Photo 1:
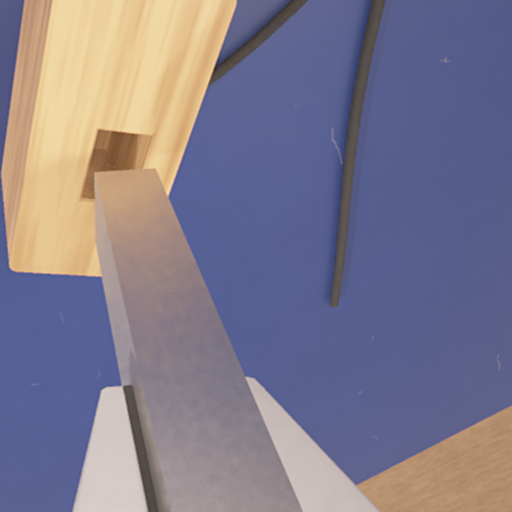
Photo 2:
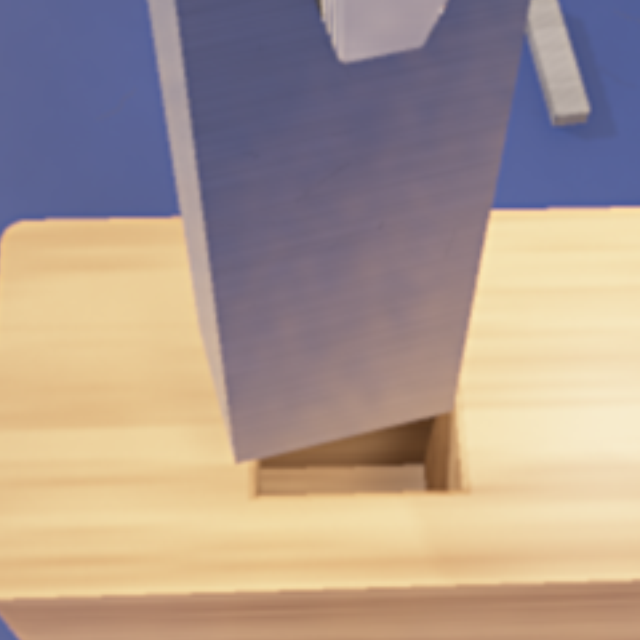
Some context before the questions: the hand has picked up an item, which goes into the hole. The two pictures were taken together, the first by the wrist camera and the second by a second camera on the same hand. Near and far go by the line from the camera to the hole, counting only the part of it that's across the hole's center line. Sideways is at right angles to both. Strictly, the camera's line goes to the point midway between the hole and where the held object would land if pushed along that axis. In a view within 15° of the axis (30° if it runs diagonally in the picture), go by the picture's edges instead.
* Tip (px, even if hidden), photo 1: (123, 204)
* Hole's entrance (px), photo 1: (116, 169)
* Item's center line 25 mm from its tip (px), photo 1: (140, 261)
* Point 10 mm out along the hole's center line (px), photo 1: (124, 186)
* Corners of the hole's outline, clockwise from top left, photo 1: (98, 130), (153, 136), (132, 203), (81, 199)
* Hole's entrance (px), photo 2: (356, 421)
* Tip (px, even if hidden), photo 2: (323, 372)
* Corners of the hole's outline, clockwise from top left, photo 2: (253, 356), (452, 351), (464, 488), (255, 494)
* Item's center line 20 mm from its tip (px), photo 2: (324, 263)
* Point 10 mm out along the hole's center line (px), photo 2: (360, 385)
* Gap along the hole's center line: 13.3 mm
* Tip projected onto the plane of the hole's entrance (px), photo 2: (321, 421)
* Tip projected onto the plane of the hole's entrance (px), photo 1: (112, 180)
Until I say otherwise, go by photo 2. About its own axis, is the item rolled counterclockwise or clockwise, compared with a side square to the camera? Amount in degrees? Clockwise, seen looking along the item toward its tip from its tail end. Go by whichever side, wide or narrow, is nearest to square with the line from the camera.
16 degrees counterclockwise
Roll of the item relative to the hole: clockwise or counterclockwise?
Counterclockwise
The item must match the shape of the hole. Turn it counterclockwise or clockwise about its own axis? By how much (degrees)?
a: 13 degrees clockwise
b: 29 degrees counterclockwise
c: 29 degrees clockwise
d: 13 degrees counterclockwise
a
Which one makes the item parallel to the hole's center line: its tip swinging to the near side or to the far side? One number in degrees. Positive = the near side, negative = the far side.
-4
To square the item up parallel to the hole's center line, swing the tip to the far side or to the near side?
Far side
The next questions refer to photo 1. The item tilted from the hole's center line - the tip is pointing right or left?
Right
